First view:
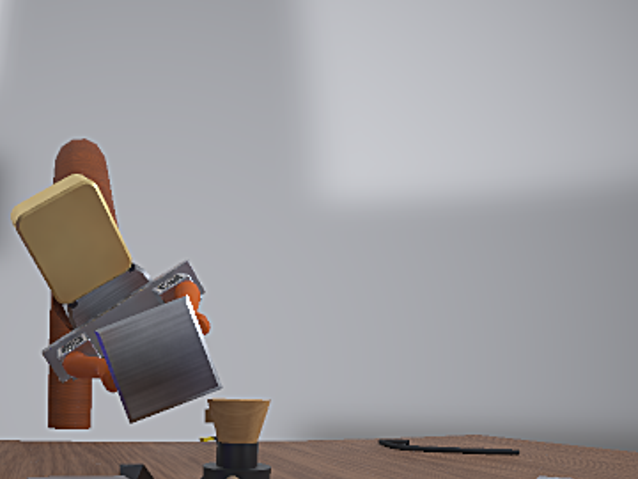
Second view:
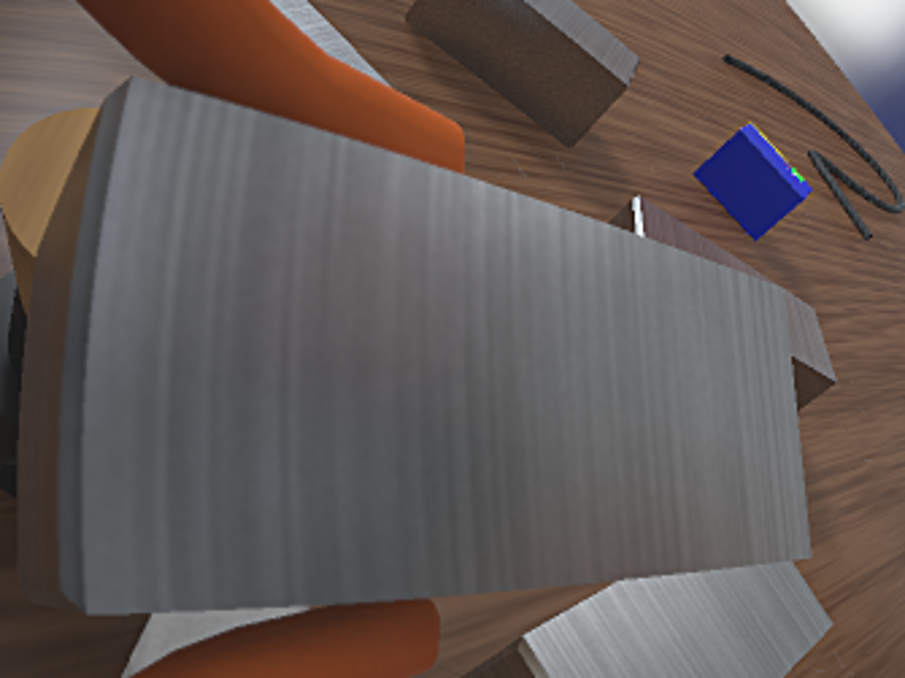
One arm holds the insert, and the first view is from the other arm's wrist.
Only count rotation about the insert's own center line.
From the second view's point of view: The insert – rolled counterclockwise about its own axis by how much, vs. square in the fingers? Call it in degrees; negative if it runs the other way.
12

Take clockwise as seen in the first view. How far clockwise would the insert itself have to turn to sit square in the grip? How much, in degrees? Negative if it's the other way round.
-12

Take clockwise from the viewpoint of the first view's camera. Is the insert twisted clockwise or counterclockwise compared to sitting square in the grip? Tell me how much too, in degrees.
Clockwise, 12 deg

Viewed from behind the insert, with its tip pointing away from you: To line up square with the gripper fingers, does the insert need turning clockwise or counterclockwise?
Clockwise
